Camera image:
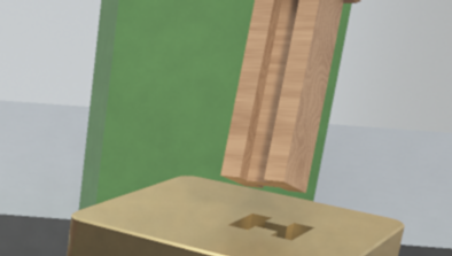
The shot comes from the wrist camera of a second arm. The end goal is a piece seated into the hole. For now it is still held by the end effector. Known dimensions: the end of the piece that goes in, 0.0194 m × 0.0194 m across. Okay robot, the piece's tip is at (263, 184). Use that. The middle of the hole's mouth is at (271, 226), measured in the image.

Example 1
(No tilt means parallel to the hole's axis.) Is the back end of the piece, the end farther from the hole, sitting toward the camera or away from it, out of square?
Away from it
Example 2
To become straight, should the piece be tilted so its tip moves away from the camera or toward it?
It should be tilted so its tip moves away from the camera.
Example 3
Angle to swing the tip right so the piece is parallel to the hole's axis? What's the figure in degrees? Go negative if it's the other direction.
1
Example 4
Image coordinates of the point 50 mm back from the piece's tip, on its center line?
(295, 21)
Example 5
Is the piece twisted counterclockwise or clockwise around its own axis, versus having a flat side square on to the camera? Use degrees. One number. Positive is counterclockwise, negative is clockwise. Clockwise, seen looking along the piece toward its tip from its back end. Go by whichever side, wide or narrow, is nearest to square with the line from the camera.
-22
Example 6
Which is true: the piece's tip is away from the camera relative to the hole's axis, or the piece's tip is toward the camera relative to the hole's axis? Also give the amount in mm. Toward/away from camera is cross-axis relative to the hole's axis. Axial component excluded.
away, 0.4 mm
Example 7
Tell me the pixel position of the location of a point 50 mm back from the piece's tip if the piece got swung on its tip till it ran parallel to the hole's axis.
(293, 14)
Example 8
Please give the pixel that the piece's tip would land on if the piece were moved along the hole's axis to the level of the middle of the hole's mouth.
(256, 223)
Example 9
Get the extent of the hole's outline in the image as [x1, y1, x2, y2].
[227, 214, 314, 239]
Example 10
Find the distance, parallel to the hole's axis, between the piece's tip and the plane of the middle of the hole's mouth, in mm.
12.6 mm
